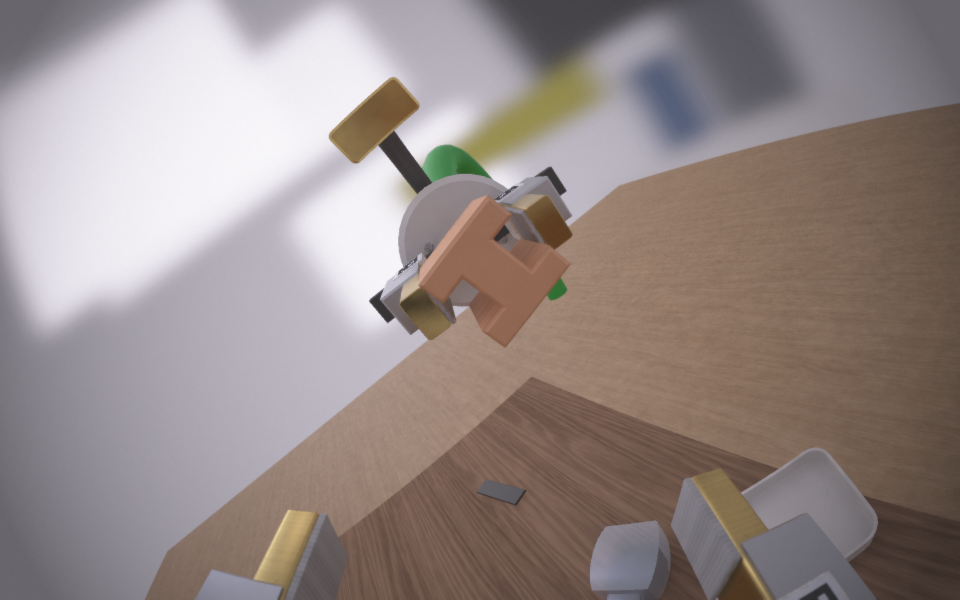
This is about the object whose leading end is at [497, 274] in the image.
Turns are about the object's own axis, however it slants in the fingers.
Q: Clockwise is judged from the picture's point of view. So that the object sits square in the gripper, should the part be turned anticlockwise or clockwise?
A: Clockwise
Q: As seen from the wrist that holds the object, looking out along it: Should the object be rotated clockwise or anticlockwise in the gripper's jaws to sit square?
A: Anticlockwise
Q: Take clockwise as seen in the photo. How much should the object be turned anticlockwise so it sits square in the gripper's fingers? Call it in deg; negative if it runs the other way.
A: -16
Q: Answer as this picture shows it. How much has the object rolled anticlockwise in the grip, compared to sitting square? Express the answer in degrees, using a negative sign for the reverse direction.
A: 16
